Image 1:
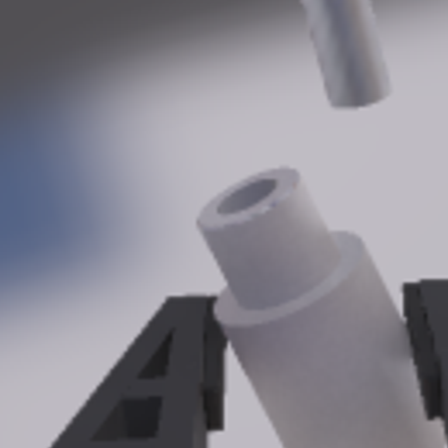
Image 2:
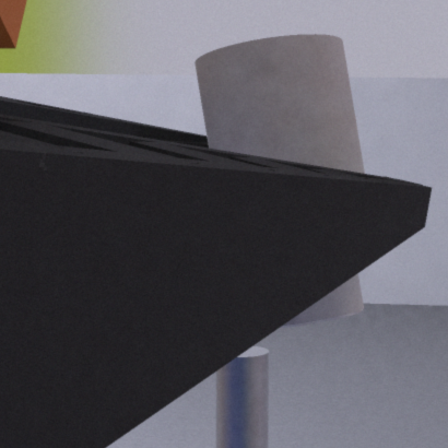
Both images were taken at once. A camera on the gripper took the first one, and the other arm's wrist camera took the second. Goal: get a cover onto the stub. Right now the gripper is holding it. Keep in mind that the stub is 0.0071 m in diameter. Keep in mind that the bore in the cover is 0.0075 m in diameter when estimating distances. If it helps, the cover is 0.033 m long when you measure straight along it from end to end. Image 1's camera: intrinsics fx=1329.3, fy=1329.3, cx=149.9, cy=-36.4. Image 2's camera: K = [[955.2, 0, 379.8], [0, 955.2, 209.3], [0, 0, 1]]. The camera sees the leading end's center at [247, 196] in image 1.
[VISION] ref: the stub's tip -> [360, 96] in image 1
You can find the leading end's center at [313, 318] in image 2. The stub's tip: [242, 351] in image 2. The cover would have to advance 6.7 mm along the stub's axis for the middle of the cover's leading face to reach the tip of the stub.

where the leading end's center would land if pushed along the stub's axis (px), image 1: [231, 140]
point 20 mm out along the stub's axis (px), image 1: [402, 259]
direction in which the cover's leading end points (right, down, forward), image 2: [0.16, 0.99, -0.01]
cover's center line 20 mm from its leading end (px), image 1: [325, 350]
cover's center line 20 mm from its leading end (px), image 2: [287, 159]
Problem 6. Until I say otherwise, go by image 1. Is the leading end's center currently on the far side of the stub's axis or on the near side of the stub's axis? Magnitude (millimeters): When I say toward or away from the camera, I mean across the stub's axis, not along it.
3.4 mm to the near side
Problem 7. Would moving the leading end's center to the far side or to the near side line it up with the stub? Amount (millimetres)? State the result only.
3.4 mm to the far side
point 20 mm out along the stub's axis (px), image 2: [243, 204]
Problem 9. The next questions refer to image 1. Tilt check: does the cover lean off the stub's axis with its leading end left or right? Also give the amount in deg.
11° left
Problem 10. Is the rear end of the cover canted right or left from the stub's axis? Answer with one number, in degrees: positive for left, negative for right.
-11
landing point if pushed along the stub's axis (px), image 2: [313, 372]
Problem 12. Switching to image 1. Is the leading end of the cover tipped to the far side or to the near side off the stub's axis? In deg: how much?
2° to the far side
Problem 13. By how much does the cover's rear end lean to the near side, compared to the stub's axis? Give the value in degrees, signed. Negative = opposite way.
2
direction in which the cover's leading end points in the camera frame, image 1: [-0.45, -0.88, -0.13]
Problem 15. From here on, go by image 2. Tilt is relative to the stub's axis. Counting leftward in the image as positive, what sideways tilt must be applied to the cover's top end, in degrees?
-10°
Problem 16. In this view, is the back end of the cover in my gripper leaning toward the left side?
Yes
